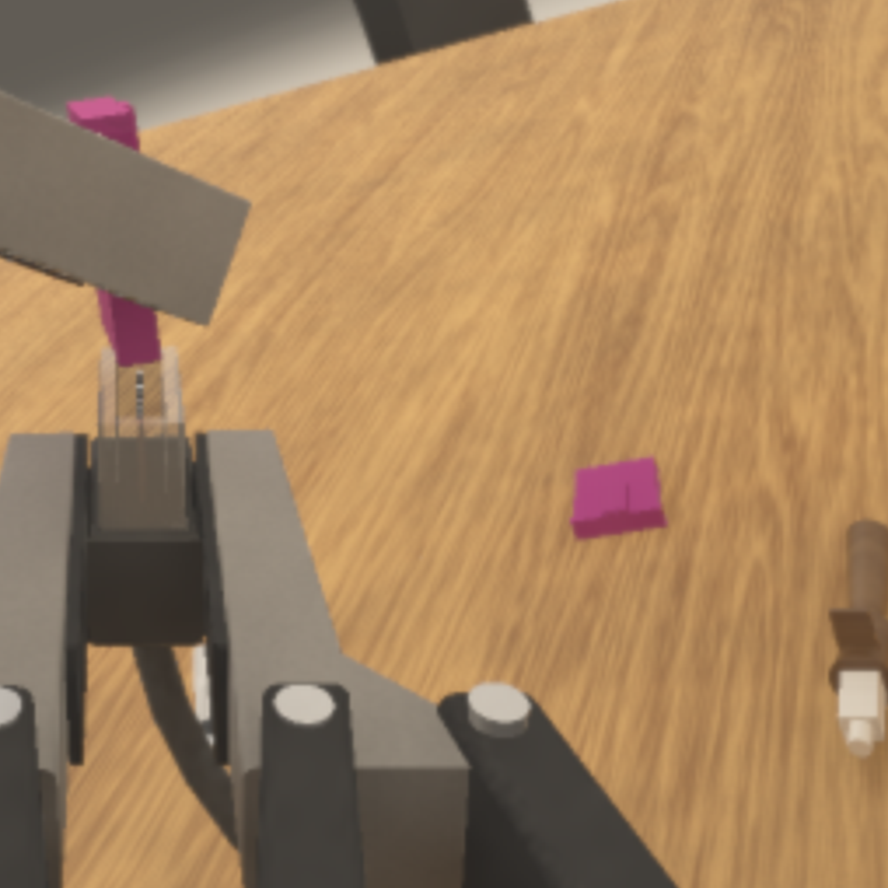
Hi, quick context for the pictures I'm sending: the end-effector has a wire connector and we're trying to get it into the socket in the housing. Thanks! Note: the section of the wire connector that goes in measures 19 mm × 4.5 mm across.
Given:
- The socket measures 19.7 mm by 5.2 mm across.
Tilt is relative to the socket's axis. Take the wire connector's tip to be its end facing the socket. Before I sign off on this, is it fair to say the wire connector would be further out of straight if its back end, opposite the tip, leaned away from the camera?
Yes
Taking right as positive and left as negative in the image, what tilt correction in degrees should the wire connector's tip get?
-7°
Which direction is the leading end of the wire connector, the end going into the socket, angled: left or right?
right
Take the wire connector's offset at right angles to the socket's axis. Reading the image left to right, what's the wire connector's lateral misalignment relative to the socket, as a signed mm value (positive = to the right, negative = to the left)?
-1 mm
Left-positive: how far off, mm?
1 mm
